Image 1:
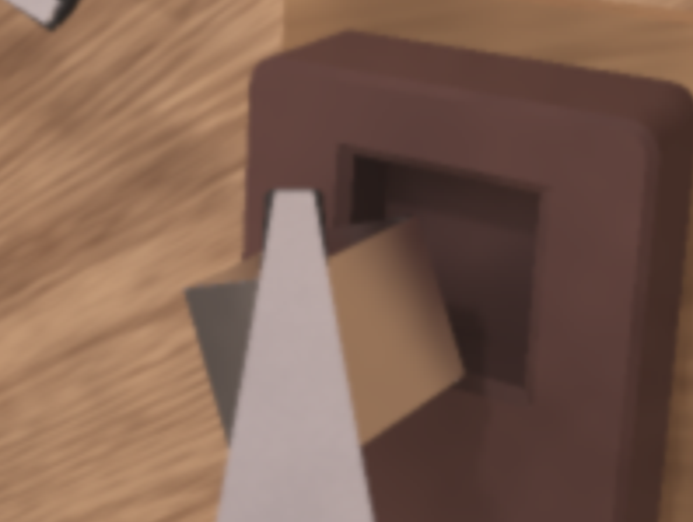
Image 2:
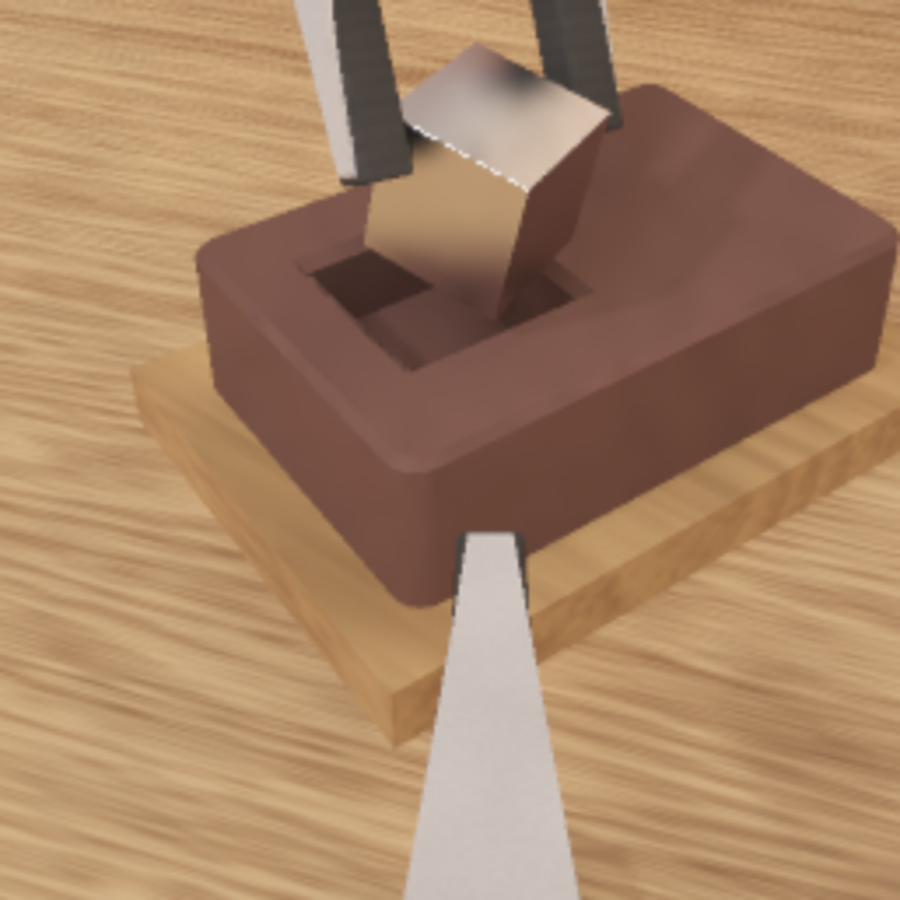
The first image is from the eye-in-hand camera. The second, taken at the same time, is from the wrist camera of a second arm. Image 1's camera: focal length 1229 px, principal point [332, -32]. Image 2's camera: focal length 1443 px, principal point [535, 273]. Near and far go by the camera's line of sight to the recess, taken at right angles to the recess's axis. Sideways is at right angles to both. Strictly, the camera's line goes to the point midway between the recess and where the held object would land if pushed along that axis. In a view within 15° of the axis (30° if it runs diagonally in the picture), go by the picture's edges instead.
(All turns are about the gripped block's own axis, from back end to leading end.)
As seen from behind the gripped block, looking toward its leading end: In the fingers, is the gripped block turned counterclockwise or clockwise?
Counterclockwise
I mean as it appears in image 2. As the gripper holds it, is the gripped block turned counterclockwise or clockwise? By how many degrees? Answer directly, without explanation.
Counterclockwise, 26°
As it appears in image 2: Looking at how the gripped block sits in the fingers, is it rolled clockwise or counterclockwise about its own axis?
Counterclockwise
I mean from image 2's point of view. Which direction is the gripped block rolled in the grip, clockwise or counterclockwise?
Counterclockwise
